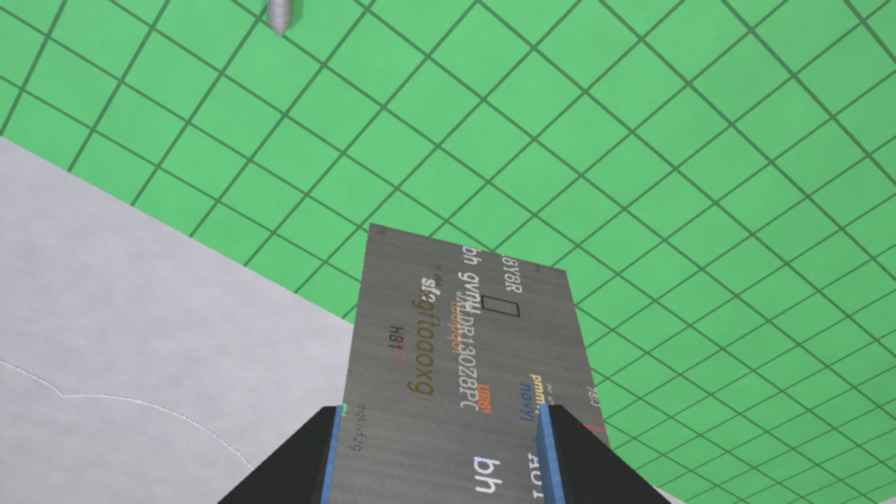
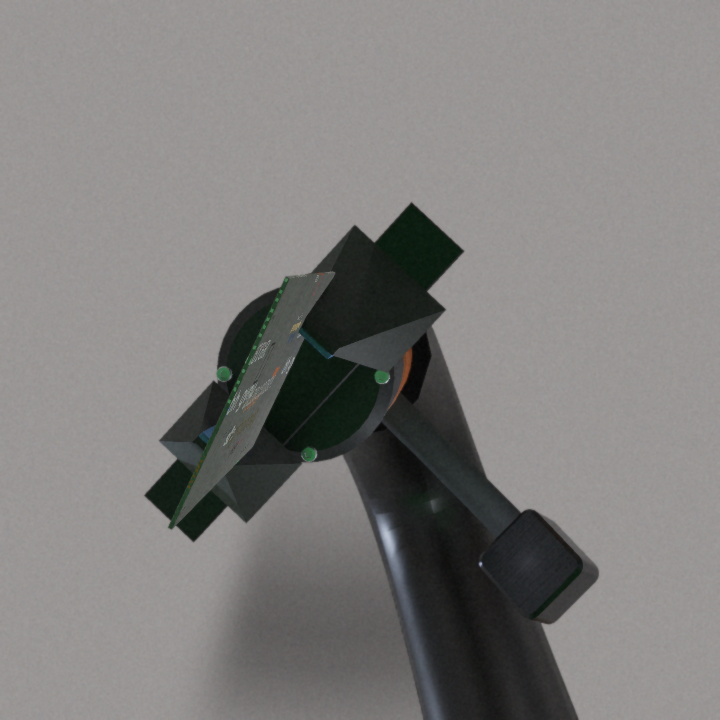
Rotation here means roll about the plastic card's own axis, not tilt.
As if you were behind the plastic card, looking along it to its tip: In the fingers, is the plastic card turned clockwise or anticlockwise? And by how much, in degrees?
17 degrees clockwise

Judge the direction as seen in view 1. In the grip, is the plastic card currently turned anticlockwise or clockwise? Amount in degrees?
17 degrees clockwise

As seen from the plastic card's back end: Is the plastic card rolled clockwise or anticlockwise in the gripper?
Clockwise
